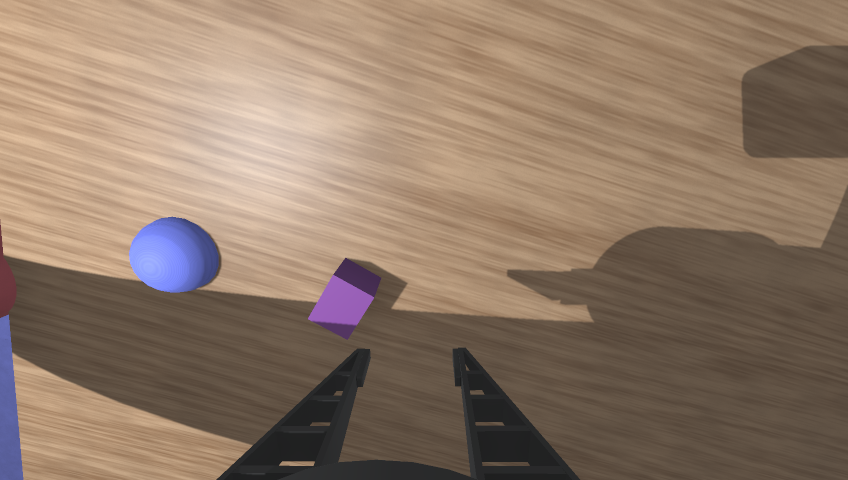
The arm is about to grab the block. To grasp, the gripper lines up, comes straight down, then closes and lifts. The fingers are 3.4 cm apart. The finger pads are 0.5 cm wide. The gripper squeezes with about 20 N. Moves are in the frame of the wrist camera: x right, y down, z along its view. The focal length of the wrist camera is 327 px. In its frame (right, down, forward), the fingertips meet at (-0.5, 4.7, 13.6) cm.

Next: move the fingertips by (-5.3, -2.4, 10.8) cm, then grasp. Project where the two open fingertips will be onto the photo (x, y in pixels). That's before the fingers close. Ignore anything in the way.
(324, 271) and (369, 270)

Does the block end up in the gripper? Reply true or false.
false

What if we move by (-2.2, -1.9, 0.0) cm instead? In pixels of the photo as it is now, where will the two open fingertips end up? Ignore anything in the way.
(318, 307) and (399, 306)

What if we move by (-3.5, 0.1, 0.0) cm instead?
(287, 355) and (368, 354)

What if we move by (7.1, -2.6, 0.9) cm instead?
(533, 287) and (611, 286)

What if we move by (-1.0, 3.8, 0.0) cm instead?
(347, 443) and (428, 443)
